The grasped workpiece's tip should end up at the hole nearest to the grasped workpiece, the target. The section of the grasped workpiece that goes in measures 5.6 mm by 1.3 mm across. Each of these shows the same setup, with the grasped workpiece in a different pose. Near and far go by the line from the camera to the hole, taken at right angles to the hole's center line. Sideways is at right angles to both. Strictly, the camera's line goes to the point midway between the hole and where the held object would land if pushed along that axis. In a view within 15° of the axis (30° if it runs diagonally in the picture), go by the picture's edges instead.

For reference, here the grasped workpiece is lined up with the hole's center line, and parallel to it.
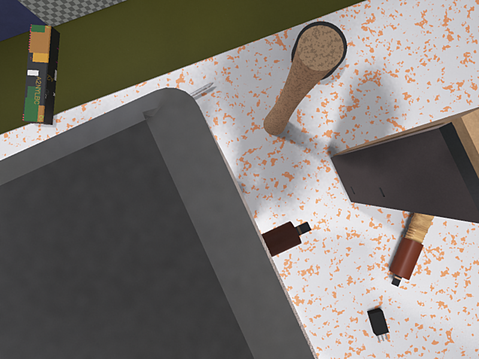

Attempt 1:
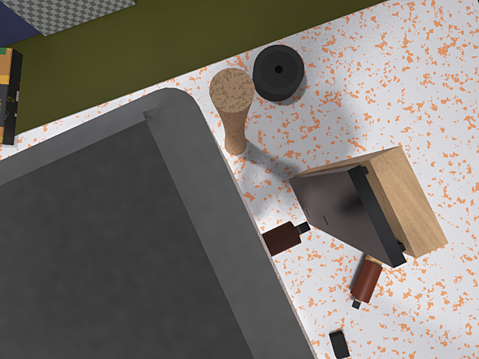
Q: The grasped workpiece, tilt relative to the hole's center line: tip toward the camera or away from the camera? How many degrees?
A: 1° away
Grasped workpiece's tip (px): x=308, y=225

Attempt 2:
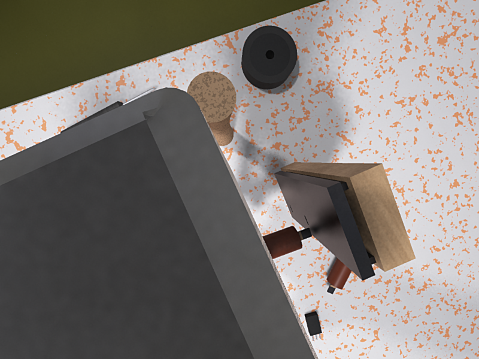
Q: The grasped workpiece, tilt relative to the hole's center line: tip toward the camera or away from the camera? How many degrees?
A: 6° away
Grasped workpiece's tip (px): x=310, y=231

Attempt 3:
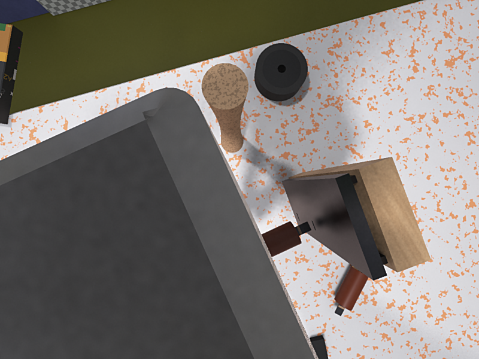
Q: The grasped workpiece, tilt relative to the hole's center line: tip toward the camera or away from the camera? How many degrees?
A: 2° toward
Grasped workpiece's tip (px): x=309, y=225

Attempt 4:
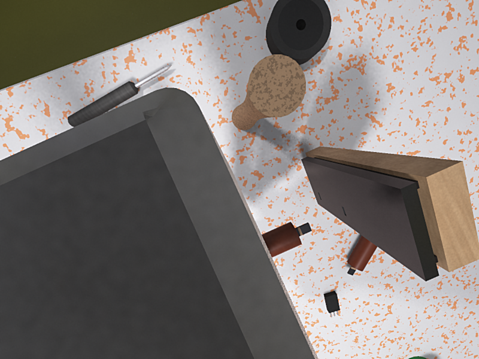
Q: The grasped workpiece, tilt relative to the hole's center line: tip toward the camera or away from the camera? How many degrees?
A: 0°
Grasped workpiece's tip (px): x=310, y=226

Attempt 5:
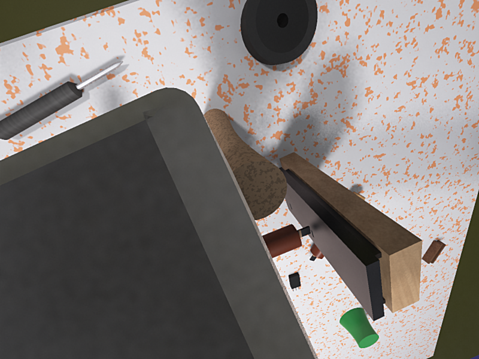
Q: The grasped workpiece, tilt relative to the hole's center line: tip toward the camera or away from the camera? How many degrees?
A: 6° away
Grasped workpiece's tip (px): x=309, y=229

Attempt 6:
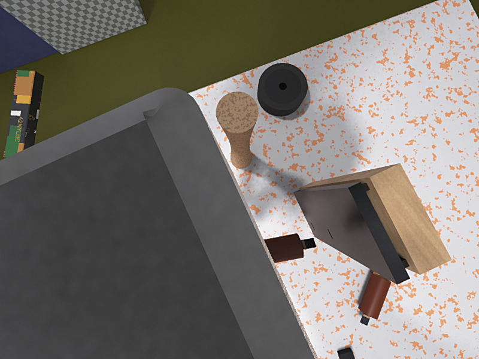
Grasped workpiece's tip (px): x=314, y=242

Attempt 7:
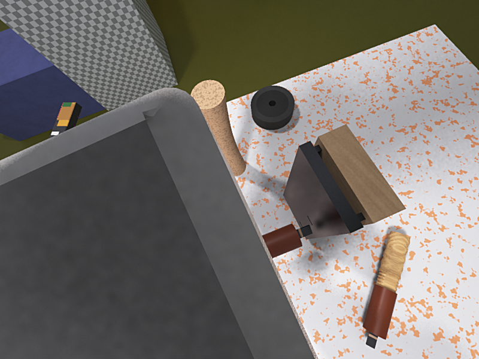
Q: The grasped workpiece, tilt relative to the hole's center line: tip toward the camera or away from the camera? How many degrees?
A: 0°
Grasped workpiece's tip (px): x=310, y=228
